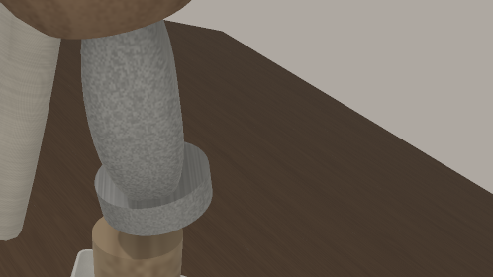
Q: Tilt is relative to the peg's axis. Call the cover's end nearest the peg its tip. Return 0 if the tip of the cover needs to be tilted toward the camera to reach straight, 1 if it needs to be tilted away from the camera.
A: 0
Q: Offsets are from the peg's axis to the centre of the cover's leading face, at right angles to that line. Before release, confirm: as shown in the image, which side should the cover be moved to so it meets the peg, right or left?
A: Left
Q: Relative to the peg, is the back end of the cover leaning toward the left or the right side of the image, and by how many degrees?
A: Toward the left side, 11 degrees
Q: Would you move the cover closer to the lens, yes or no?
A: Yes
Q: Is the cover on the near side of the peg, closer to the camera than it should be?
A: No
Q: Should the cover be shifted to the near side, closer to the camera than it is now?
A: Yes
